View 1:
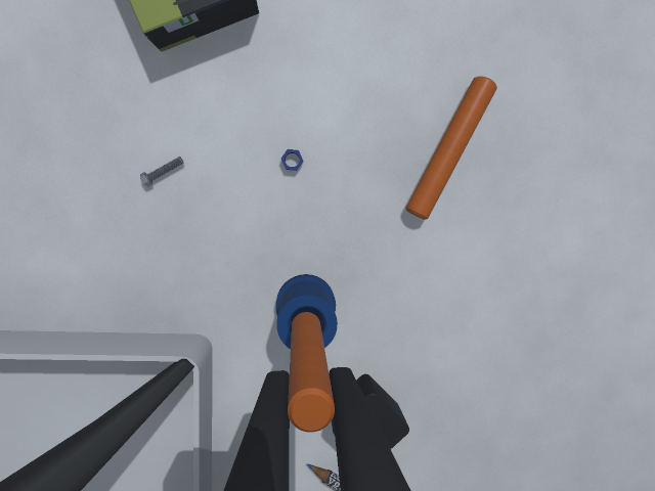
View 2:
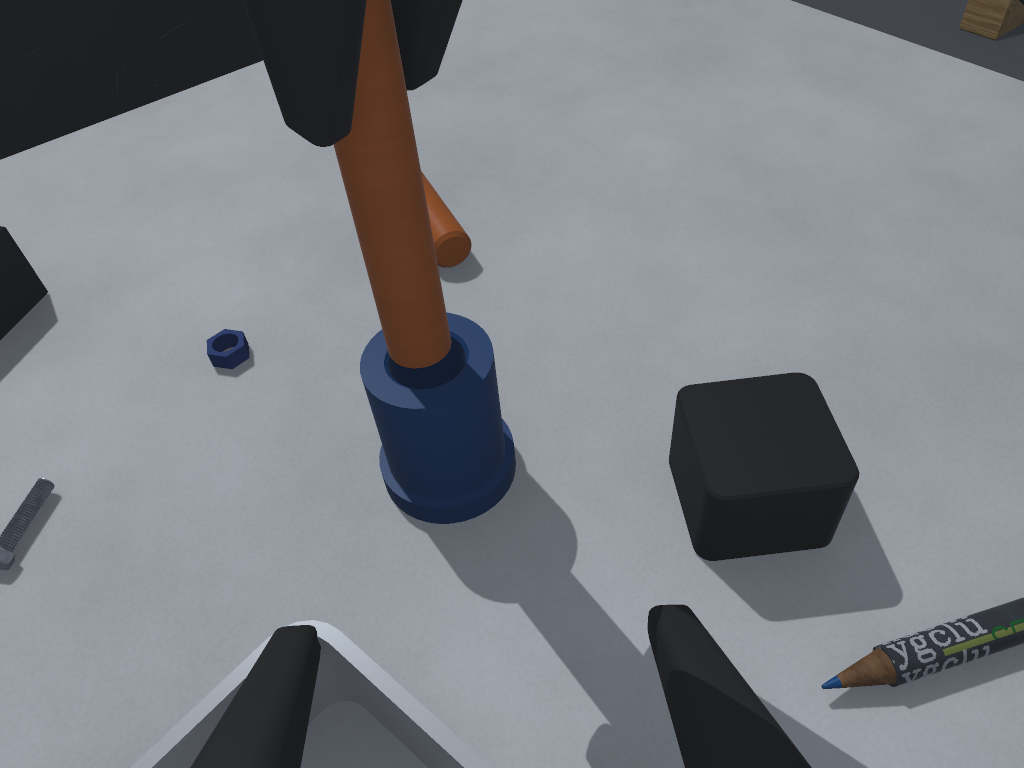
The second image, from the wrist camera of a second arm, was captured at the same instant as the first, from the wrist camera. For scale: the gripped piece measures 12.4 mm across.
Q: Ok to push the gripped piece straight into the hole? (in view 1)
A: Yes. It's lined up and straight, so slide it straight in.
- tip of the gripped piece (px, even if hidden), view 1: (306, 325)
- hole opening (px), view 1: (307, 324)
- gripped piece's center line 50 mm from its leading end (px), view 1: (309, 375)
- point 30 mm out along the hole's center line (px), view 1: (308, 350)
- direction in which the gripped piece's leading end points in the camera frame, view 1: [-0.06, -0.13, 0.99]
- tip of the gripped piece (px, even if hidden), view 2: (420, 349)
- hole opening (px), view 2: (426, 357)
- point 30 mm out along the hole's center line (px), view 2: (400, 234)
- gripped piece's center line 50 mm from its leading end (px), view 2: (368, 112)
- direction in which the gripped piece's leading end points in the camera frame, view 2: [0.07, 0.67, 0.74]
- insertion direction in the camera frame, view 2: [0.07, 0.67, 0.74]
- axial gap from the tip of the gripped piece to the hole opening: 2.4 mm
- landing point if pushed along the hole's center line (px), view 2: (422, 358)
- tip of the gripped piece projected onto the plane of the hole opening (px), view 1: (306, 323)
